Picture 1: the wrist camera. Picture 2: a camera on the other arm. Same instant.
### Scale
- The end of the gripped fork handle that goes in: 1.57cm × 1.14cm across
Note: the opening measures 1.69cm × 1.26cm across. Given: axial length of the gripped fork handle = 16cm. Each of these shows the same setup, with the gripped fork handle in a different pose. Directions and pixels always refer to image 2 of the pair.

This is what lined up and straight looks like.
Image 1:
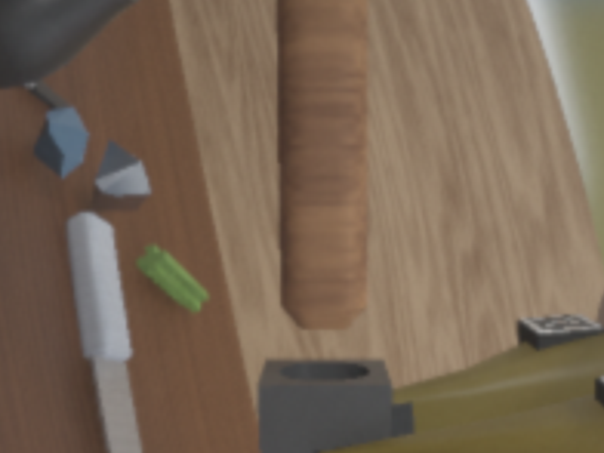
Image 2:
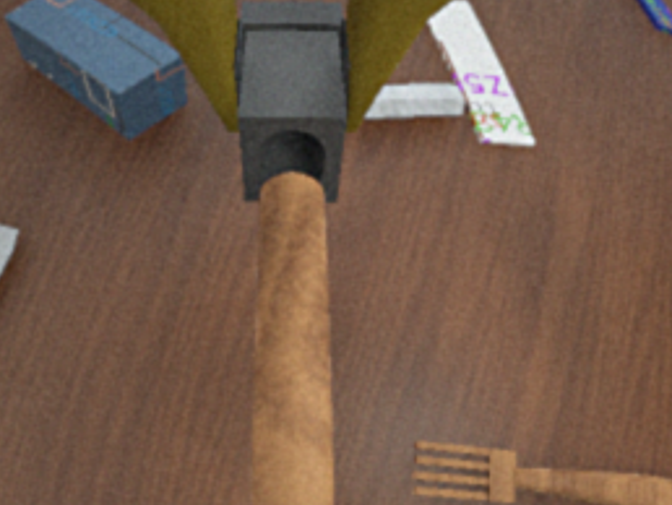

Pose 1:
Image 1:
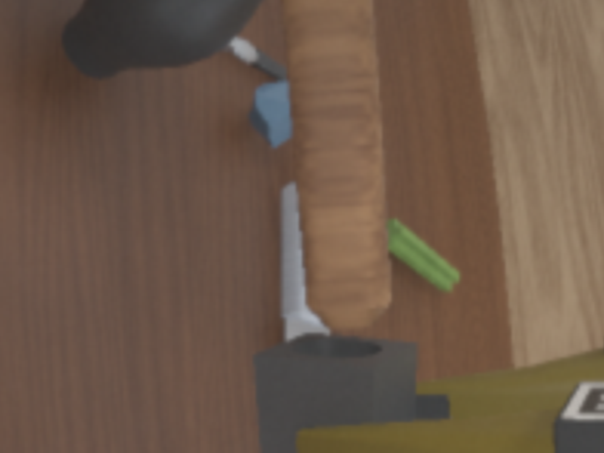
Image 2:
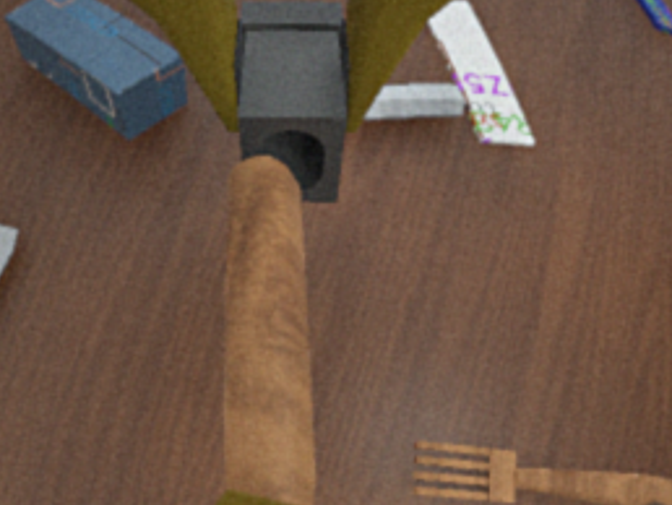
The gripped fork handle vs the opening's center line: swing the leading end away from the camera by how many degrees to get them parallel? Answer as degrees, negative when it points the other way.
1

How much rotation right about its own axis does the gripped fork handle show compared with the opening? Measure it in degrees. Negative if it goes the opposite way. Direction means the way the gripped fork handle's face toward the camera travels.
-24

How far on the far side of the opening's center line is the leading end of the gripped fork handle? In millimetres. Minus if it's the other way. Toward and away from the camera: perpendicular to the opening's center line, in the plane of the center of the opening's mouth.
-0.1
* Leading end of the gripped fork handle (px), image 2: [264, 172]

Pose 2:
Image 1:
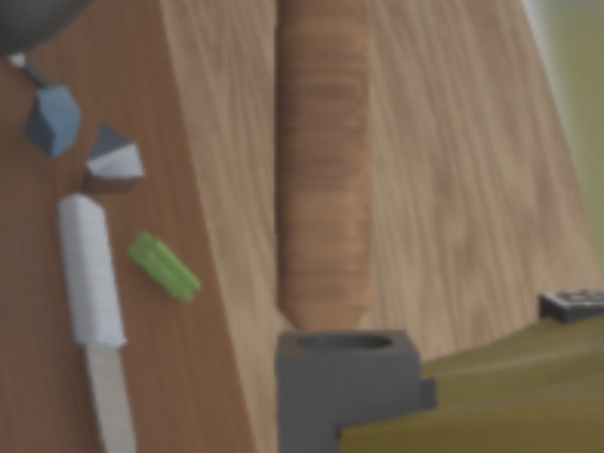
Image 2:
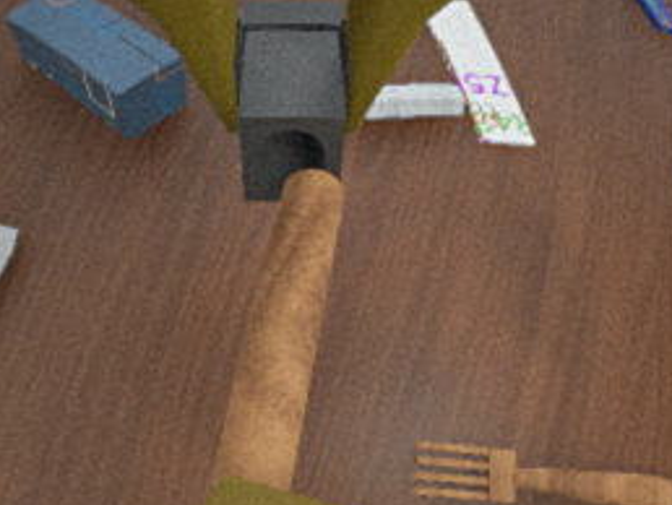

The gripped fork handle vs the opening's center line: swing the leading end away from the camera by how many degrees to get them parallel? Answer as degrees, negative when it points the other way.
-1

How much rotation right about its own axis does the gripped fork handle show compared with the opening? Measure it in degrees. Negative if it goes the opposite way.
1

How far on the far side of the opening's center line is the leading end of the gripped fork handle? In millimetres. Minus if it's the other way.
4.0
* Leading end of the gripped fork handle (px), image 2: [316, 186]

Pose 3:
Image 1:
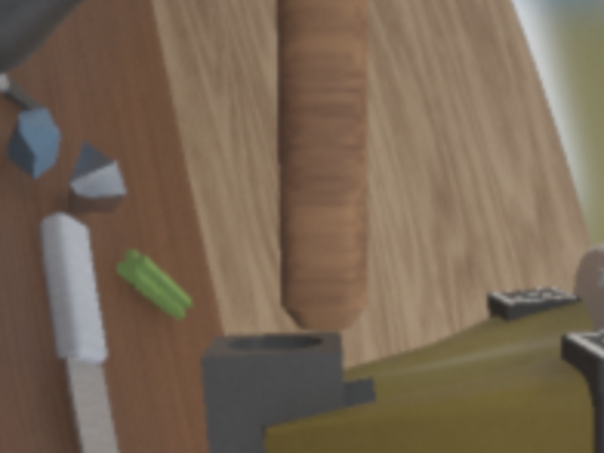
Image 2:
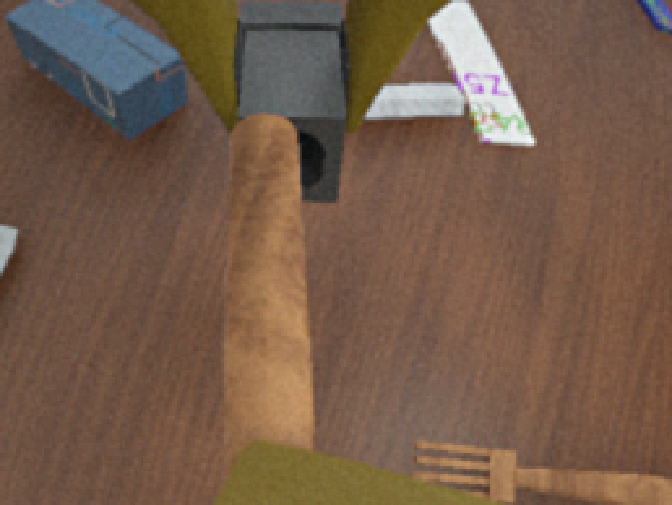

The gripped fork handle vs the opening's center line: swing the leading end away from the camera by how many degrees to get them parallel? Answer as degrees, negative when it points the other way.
-1

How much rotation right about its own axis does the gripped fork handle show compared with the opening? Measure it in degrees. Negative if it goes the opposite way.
0

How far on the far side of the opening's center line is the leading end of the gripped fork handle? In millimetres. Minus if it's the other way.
-8.6
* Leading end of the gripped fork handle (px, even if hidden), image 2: [264, 134]
